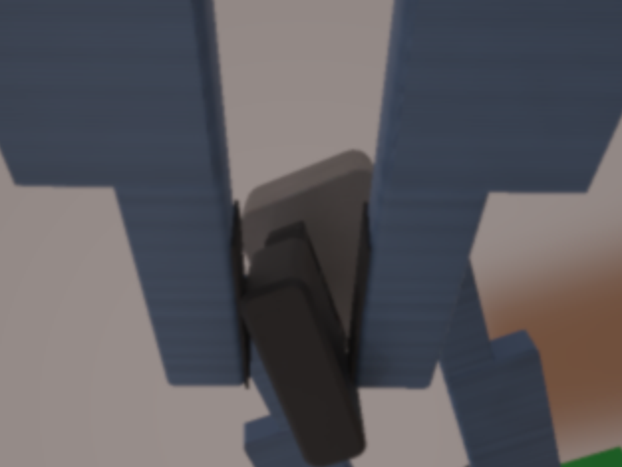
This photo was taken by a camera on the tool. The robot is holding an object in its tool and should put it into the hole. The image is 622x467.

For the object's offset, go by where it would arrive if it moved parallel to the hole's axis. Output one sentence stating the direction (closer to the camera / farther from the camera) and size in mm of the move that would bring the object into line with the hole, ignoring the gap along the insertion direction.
Move it 3.1 mm farther from the camera.

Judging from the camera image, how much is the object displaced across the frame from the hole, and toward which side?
0.9 mm toward the left

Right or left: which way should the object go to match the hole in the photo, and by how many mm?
Right, 0.9 mm

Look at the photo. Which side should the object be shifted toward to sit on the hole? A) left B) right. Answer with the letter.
B

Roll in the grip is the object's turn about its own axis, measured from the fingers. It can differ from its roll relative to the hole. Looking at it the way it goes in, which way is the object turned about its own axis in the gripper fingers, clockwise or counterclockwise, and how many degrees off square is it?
21° counterclockwise

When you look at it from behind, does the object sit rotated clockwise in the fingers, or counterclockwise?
counterclockwise

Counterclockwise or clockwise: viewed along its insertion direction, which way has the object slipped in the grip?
It has slipped counterclockwise in the grip.
